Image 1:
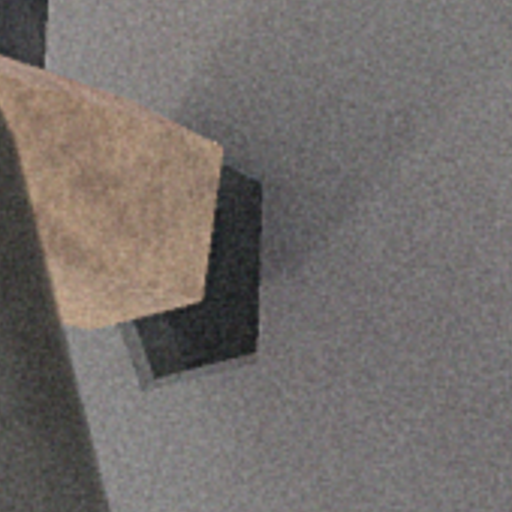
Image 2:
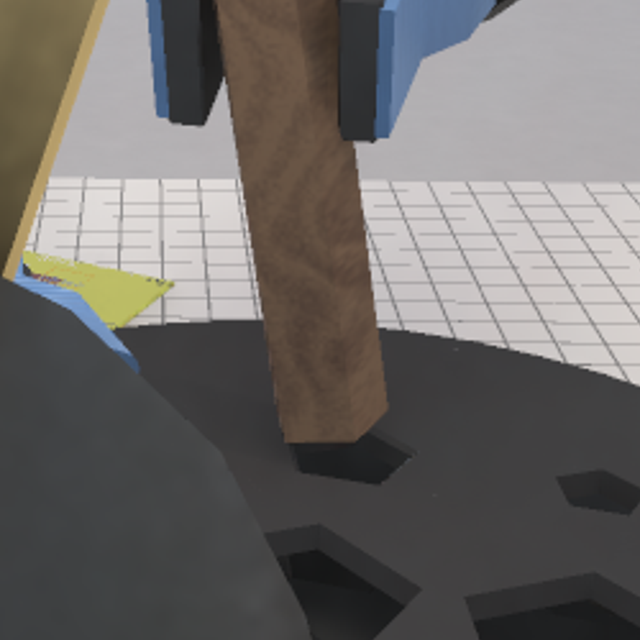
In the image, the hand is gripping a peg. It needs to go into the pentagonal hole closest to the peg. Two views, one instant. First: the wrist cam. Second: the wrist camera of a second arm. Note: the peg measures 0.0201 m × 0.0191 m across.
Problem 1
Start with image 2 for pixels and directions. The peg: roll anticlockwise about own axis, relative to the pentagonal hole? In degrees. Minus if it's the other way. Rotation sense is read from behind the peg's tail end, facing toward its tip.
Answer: 1
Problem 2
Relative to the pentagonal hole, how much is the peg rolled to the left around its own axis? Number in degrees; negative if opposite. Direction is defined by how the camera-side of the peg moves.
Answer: -1
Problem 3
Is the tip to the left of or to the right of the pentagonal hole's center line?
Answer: Left
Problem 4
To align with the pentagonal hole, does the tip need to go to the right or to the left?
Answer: Right
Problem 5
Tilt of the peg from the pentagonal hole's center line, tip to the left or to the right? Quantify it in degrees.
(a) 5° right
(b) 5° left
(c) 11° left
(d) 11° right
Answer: d
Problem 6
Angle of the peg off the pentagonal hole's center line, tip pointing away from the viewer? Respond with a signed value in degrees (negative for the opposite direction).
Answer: -1
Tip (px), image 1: [140, 216]
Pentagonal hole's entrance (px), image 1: [177, 256]
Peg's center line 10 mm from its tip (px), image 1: [54, 190]
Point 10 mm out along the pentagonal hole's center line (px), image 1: [83, 250]
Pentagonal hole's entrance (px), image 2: [347, 451]
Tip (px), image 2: [329, 421]
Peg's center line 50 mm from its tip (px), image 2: [290, 154]
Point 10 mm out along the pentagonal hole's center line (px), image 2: [351, 401]
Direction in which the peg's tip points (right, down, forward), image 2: [0.19, 0.91, 0.37]
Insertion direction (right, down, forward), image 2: [0.01, 0.91, 0.43]
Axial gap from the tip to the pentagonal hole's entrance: 6 mm
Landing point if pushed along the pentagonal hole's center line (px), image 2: [327, 448]
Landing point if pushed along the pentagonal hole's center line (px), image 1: [192, 219]
